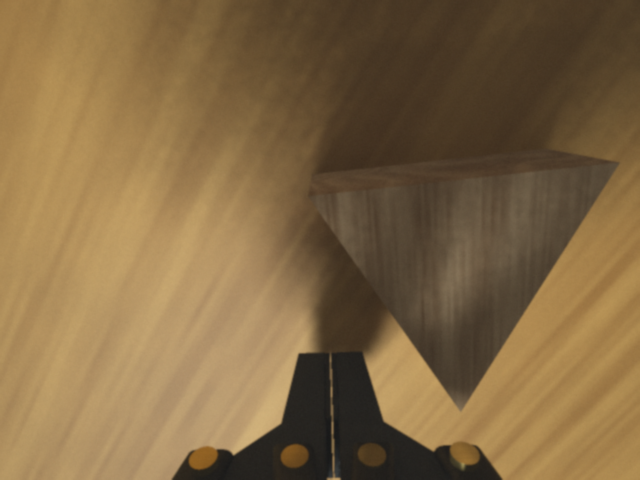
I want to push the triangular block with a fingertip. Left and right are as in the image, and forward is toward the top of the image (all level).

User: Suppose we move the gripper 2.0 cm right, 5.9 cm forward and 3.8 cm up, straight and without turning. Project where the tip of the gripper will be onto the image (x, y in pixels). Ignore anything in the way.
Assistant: (516, 159)

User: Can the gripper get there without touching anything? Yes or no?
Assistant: No
